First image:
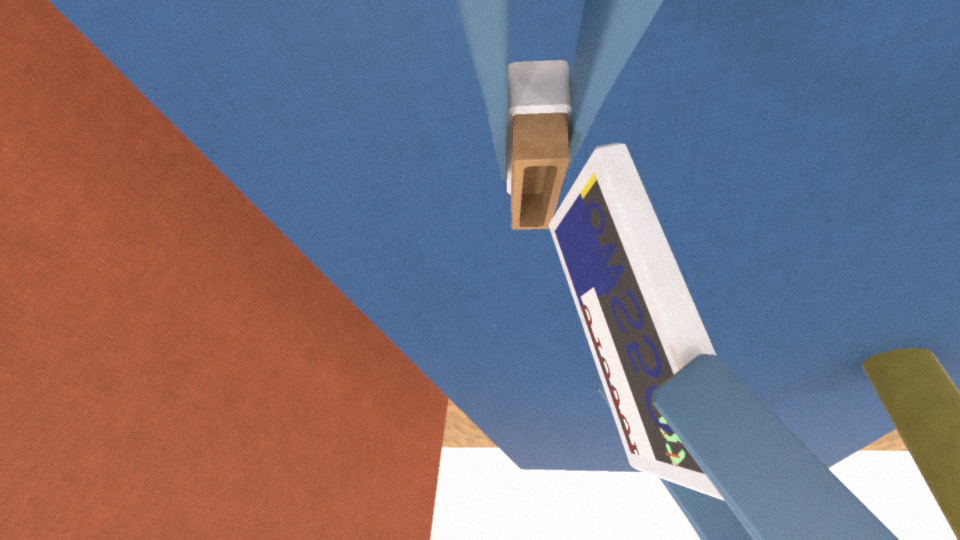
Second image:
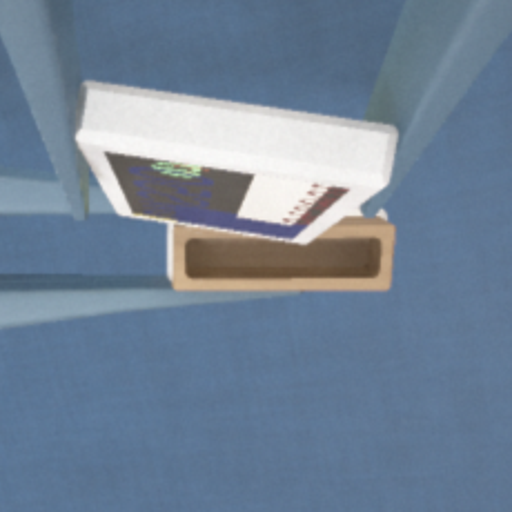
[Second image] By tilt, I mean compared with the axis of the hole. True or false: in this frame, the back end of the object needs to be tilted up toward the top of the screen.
False
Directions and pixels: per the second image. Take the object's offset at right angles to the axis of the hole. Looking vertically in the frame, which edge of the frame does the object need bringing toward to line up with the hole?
The bottom edge
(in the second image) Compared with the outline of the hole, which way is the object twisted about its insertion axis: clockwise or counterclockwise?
It's twisted clockwise.
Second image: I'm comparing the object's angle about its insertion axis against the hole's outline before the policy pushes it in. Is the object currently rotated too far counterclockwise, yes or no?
No.
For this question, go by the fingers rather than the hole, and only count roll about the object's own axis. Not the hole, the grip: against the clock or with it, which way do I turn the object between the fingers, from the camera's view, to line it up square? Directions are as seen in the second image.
against
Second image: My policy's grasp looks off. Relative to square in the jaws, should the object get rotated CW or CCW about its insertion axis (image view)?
CCW
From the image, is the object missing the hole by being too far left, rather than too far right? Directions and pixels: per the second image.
Yes
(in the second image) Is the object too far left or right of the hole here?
left
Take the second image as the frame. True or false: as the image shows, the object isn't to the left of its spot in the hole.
False
